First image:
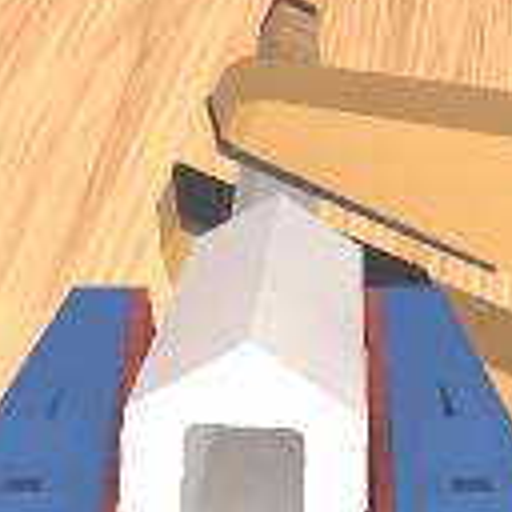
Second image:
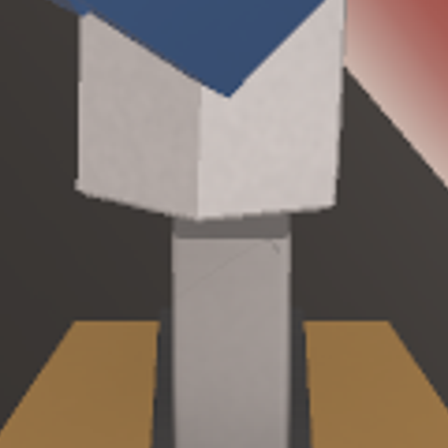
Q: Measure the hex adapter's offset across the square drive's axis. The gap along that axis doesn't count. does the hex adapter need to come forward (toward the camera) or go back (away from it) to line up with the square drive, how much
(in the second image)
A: back, 1.3 mm
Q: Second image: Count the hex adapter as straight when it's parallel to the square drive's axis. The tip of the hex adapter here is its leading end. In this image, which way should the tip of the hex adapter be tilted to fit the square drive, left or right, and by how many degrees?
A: Right, 2.1 degrees
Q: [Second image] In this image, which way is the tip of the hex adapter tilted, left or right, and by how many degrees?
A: Left, 2.1 degrees
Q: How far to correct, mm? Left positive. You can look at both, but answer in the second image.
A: -1.1 mm
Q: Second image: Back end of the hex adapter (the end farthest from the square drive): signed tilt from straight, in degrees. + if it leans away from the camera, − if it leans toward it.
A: 3.4°
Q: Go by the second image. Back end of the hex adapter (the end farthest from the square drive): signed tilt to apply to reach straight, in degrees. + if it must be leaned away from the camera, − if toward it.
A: -3.4°
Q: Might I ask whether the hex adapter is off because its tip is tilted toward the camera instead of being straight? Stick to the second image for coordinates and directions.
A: Yes
